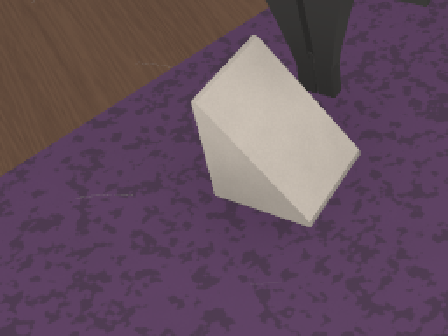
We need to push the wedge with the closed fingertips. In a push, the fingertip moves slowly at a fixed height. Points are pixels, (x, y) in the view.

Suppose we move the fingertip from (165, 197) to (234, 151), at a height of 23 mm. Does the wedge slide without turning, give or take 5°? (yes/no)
yes

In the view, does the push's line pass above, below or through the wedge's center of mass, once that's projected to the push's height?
Through it

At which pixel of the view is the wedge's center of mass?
(269, 139)

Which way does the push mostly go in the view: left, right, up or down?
right
